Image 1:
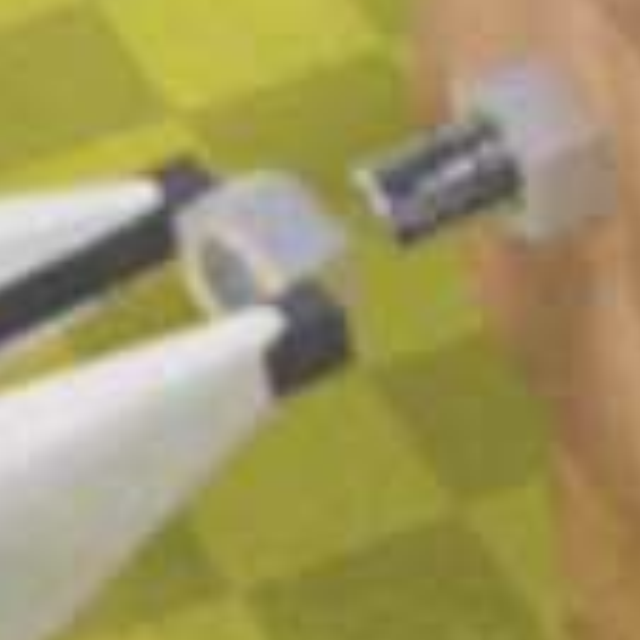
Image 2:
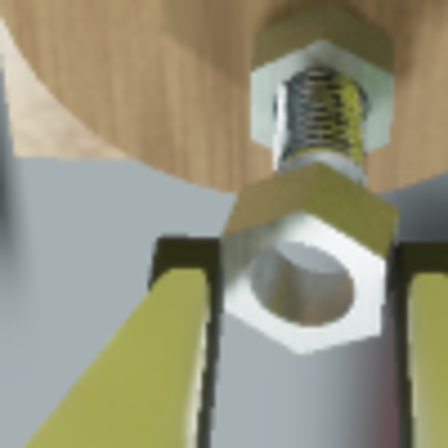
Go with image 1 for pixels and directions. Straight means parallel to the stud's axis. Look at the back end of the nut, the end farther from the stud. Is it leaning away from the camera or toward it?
Toward it
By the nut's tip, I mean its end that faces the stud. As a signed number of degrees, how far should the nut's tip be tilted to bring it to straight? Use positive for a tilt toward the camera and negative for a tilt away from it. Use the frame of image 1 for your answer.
+8.0°
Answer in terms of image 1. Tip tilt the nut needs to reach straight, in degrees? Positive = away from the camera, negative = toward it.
-8.0°
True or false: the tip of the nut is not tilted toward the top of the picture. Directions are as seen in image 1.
False
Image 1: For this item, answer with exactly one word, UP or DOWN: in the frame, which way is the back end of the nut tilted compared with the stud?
DOWN
